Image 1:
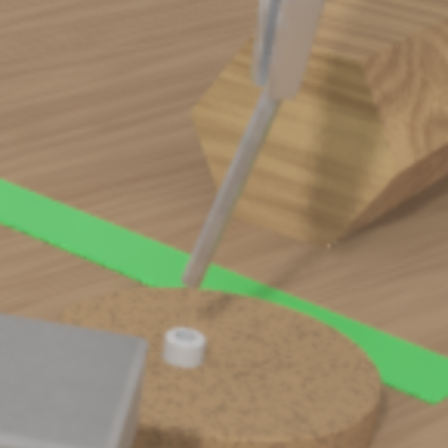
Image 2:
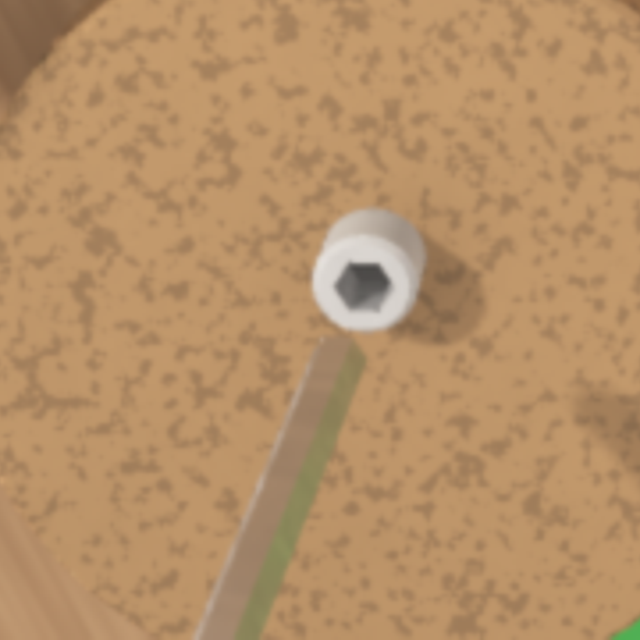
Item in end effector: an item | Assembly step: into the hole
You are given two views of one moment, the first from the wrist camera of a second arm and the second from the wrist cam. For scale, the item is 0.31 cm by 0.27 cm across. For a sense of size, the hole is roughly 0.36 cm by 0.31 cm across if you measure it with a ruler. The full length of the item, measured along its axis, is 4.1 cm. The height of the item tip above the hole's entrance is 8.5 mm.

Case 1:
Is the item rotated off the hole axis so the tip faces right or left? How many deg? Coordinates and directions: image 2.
right, 3 degrees

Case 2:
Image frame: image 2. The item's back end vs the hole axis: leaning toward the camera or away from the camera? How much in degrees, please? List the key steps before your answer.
If it were straight, the item would be seen about 30° from end-on
It's seen about 44° from end-on
Its back end leans 44 - 30 = 14° away from the camera, so its tip points toward the camera
So: away, 14 degrees

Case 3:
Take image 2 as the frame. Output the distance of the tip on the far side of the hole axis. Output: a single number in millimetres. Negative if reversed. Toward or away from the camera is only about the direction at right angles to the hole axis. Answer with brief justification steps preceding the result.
Image 2: tip at (341, 353), hole at (364, 287)
Image 1: tip at (189, 284), hole at (185, 335)
Let g be the gap along the axis, d the offset away from image 2's camera, and s the offset to the right in image 2
s ≈ -0.1 mm
In image 2 it looks 3.6 mm out along the axis: 0.48 g + 0.88 d = 3.6
In image 1 it looks 7.6 mm out along the axis: 0.9 g + 0.06 d + 0.42 s = 7.6
Solving: g = 8.5 mm, d = -0.6 mm
So: -0.6

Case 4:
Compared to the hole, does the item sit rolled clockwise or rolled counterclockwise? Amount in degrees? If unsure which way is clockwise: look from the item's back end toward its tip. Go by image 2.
clockwise, 1 degree
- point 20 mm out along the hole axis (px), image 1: (203, 213)
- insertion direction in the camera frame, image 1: [-0.04, 0.91, 0.41]
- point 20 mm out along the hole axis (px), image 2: (301, 479)
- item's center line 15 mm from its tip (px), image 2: (257, 563)
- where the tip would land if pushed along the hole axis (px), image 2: (365, 278)
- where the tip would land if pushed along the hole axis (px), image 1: (182, 335)

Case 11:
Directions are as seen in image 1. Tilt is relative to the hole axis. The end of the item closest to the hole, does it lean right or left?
It leans left.

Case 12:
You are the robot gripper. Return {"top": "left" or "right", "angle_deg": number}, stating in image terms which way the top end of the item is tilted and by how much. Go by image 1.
{"top": "right", "angle_deg": 14}
